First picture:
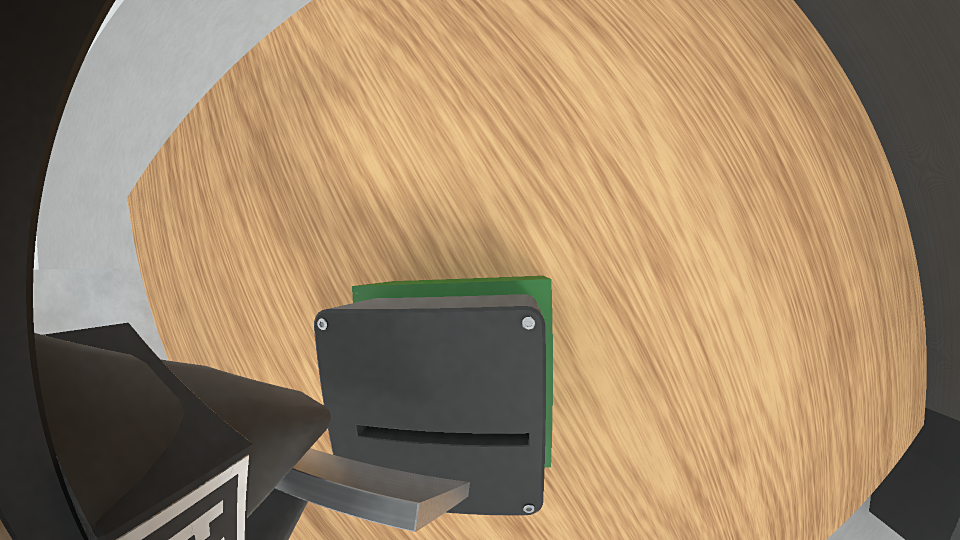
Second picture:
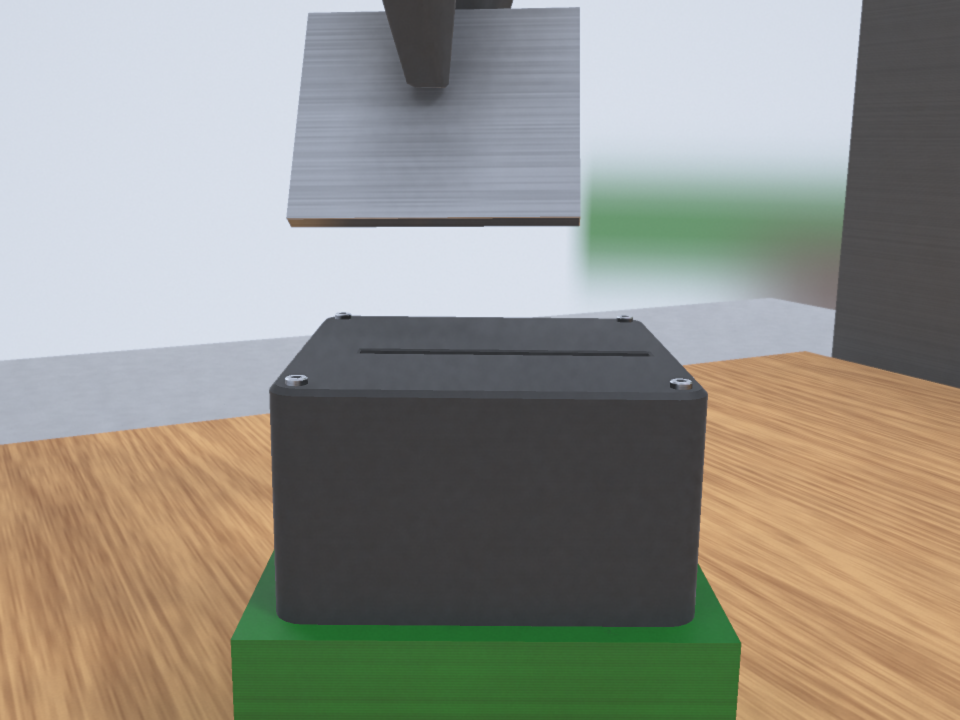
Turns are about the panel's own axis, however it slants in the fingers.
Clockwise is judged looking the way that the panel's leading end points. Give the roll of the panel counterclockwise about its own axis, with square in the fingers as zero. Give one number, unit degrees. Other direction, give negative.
23

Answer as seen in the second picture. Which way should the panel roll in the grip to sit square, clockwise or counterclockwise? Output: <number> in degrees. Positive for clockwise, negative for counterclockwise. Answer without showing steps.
-23
